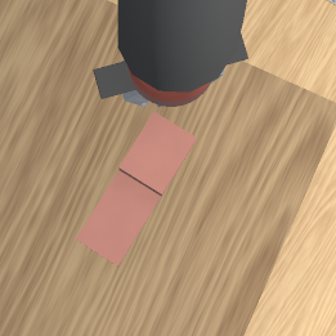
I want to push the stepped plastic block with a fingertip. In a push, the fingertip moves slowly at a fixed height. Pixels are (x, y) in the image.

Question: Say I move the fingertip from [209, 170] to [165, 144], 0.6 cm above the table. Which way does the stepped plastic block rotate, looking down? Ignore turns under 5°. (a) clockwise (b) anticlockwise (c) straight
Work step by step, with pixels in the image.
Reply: In the image, it goes mostly left.
The center of mass is at [142, 179].
The push's line passes above the center of mass.
Pushing left, above the center of mass, turns it counterclockwise.
Answer: b
